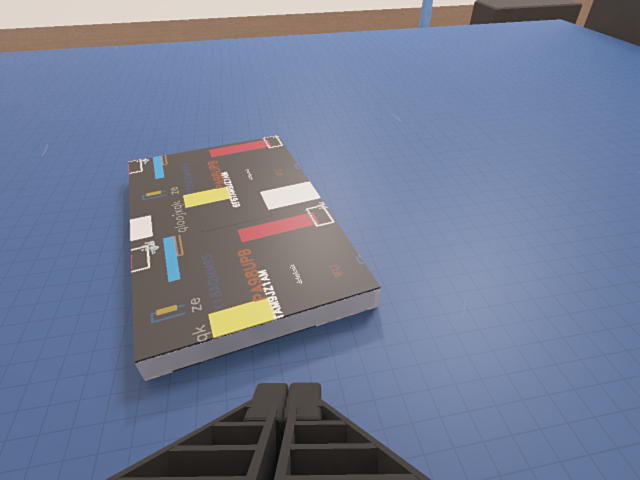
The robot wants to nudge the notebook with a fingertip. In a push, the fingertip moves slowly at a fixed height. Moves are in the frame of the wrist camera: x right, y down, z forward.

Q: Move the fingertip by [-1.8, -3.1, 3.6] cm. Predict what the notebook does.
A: It slides along with almost no turn.
